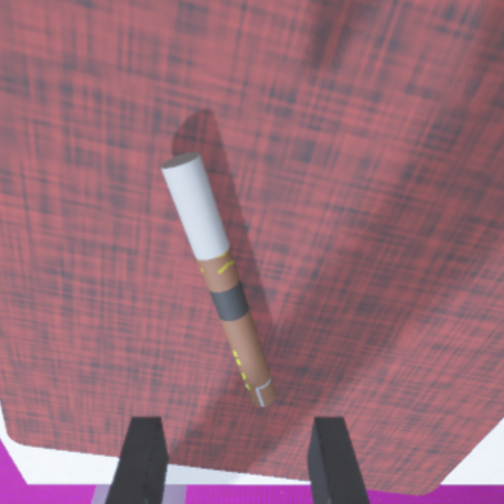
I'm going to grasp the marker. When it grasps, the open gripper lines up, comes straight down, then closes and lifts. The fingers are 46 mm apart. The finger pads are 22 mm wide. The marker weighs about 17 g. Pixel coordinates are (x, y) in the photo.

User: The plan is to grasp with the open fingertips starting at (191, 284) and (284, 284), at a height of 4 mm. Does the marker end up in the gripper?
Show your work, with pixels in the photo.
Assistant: Way in: clear.
The fingers overlap it by 12 mm from their tips.
Width at the pads: 20 mm
Once gripped, the pads press on it head-on.
Weight: about 17 g
Center of mass: (230, 302), 9 mm horizontally from the middle of where it's gripped
The pads can hold that.
Answer: Yes
